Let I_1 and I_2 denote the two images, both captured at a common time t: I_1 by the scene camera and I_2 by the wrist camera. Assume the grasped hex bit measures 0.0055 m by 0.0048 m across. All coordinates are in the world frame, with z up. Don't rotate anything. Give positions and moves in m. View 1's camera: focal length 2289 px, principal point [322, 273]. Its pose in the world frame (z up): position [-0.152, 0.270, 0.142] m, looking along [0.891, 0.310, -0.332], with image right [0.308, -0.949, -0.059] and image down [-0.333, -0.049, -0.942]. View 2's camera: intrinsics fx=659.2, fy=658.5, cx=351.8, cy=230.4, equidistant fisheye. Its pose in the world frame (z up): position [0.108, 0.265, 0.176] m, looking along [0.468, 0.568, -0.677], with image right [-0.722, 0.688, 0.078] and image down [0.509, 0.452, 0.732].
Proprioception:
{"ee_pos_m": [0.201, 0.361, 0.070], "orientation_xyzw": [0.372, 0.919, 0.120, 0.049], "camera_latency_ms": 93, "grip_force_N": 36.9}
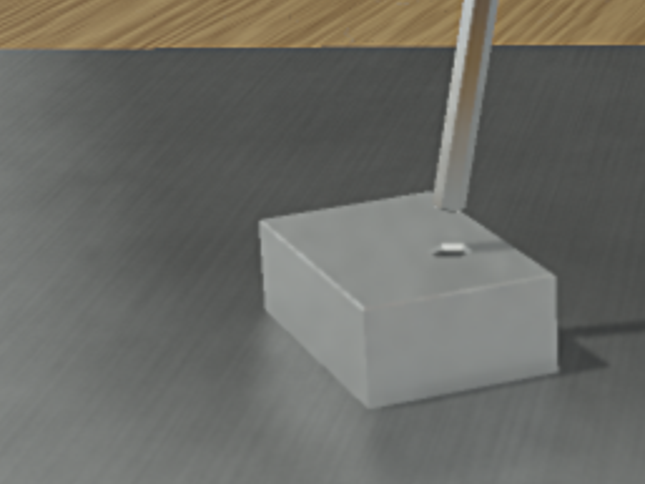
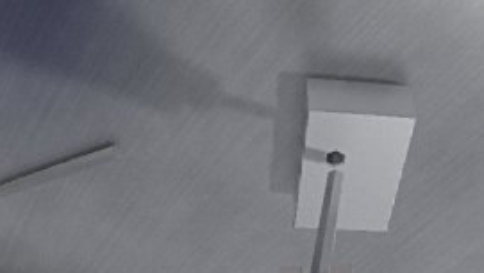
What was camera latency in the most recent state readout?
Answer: 93 ms
